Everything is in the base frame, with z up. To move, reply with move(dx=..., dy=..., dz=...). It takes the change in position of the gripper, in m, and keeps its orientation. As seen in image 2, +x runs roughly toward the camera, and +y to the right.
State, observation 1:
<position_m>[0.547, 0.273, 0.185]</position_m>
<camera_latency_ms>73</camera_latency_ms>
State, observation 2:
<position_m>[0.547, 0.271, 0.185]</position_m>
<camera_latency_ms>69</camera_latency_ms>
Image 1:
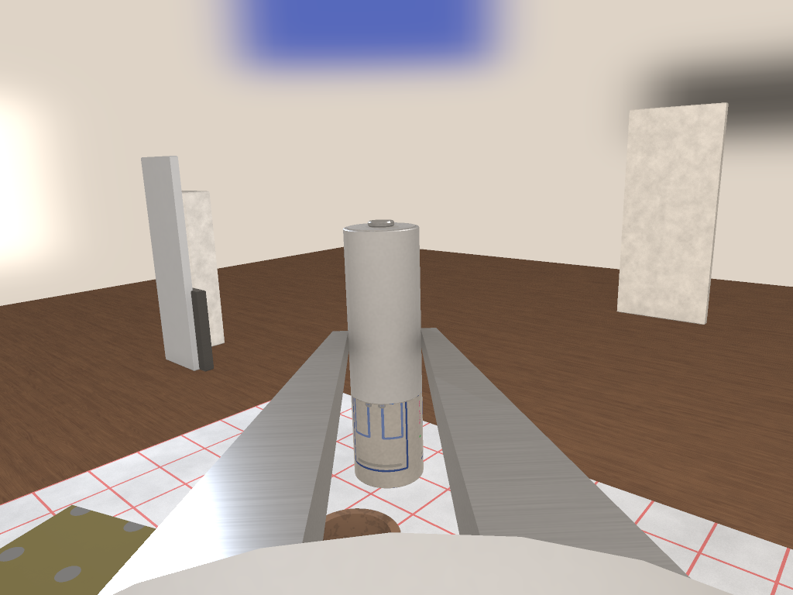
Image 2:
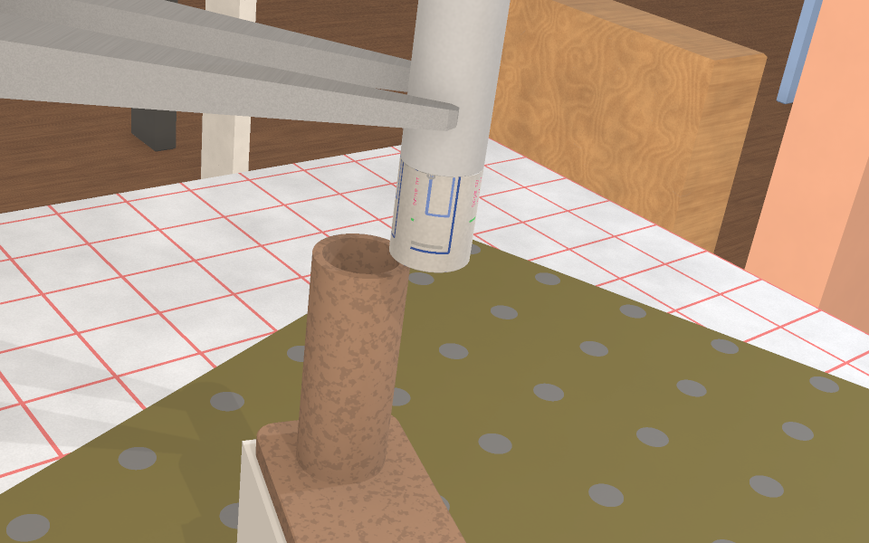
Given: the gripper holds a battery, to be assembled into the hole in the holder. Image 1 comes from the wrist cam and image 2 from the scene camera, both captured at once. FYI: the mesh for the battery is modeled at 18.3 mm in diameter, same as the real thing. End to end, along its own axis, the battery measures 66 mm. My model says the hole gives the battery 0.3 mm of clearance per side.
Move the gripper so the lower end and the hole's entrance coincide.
move(dx=-0.010, dy=-0.016, dz=-0.008)
